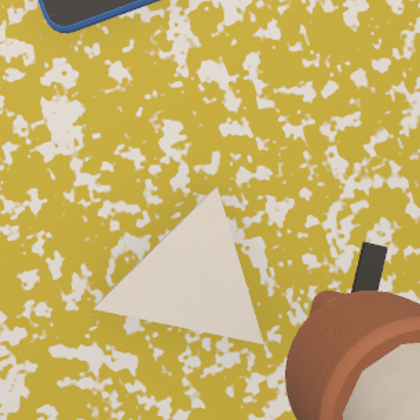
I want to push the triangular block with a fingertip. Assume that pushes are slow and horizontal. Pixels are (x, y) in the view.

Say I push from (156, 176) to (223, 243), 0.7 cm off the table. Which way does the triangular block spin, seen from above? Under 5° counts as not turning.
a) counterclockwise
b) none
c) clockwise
c
